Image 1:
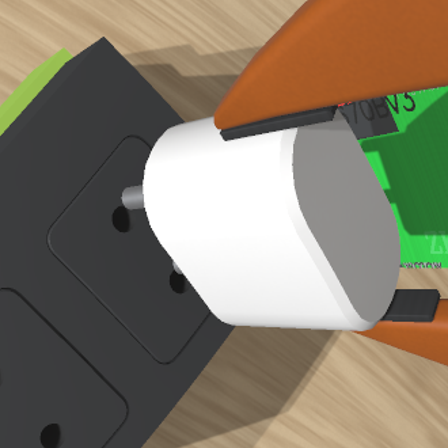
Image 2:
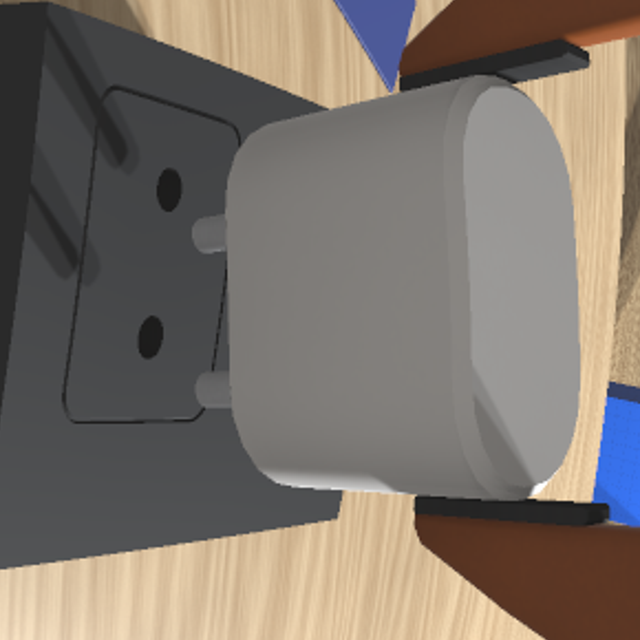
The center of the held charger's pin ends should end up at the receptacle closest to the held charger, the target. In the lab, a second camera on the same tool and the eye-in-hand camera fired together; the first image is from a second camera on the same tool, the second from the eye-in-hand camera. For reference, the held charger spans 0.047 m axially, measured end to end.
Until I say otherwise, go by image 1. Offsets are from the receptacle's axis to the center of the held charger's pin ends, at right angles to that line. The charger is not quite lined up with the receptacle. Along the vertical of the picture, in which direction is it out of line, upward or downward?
Upward
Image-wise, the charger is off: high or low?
High
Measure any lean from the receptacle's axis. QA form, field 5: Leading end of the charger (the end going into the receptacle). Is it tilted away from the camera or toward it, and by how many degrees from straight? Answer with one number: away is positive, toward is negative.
-16°
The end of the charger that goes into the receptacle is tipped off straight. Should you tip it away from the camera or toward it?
away
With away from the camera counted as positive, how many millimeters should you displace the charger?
3.6 mm
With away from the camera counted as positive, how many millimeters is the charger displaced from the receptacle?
-3.6 mm
